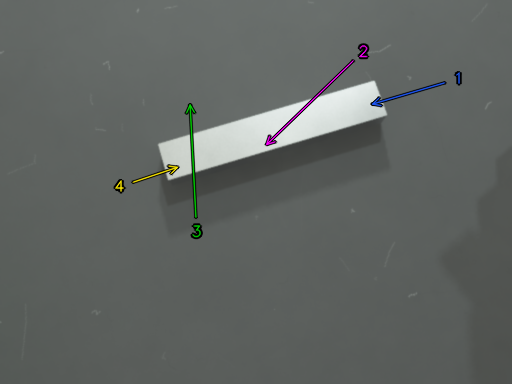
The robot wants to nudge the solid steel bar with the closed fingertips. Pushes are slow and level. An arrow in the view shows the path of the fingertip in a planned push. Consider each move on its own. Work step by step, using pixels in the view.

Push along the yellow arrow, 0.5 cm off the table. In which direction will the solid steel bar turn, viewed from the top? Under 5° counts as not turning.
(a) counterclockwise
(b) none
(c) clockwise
Center of mass: [272, 133]
Path: [132, 182] to [177, 167]
The line of the push goes through the center of mass.
That leaves almost no lever to turn it.
Answer: b

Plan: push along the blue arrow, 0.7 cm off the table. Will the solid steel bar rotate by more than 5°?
Center of mass: [272, 133]
Path: [444, 82] to [372, 104]
The line of the push goes through the center of mass.
That leaves almost no lever to turn it.
Answer: No
